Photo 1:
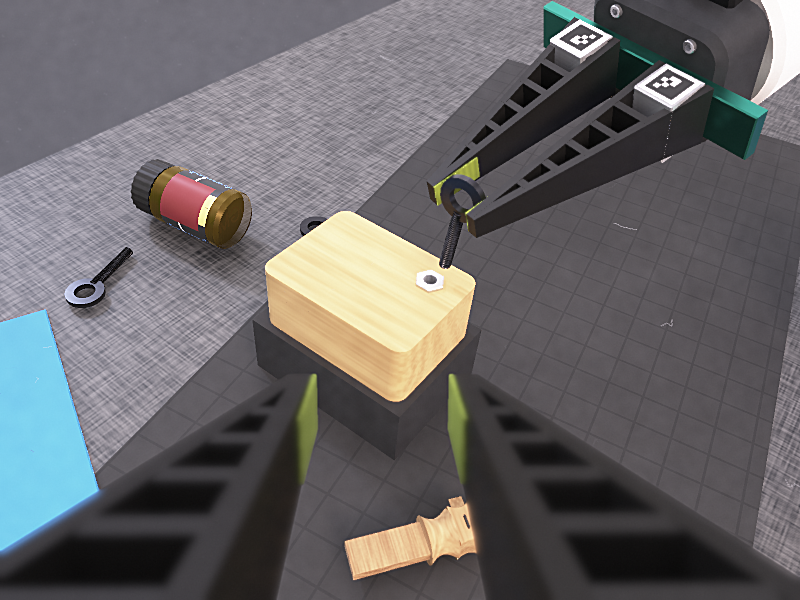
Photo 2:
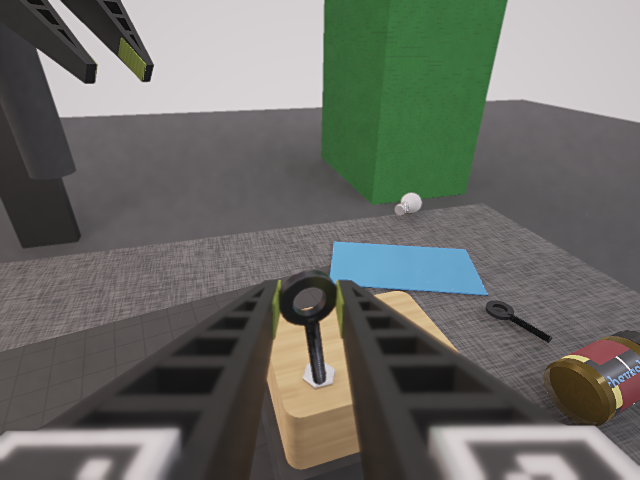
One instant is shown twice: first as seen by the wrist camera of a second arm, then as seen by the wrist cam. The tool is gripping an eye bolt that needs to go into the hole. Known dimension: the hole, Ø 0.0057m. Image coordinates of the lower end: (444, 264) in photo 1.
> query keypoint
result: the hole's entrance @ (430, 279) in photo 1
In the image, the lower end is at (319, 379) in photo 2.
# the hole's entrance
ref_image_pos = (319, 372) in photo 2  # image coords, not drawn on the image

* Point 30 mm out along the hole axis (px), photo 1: (438, 220)
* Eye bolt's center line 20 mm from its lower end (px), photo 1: (454, 228)
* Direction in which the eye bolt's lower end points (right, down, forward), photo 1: [-0.14, 0.64, 0.76]
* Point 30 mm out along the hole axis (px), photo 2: (320, 308)
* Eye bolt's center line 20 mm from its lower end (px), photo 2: (313, 336)
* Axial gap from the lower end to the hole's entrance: 0.0046 m
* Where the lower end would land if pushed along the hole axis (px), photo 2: (319, 388)
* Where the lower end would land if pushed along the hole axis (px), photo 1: (443, 273)
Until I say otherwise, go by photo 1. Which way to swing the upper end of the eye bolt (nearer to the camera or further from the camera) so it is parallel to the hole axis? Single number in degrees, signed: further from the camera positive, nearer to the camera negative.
+4.2
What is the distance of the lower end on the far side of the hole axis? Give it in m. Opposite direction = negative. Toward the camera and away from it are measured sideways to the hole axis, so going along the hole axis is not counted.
+0.0047
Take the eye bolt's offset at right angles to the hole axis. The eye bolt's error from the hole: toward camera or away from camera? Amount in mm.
Away from camera, 4.7 mm.
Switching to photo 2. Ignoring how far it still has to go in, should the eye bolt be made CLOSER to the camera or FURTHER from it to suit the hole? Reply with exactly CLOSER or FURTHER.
FURTHER
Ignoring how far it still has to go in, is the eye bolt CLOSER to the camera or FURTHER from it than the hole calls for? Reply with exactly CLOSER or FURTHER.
CLOSER
